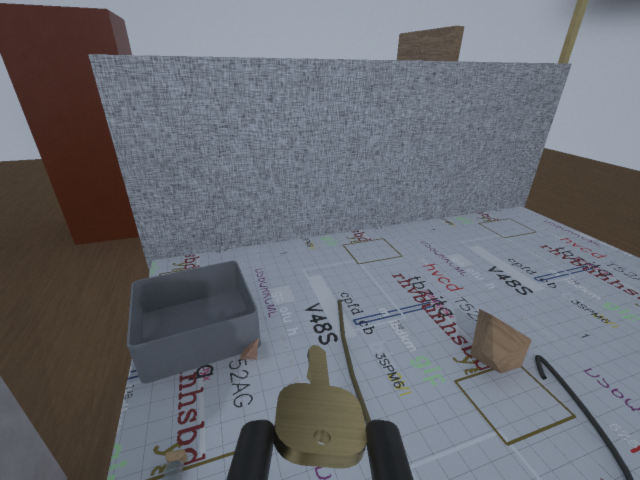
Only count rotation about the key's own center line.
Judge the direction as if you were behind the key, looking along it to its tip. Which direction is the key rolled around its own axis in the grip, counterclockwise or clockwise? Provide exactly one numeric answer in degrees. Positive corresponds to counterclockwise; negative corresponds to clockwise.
-9.5
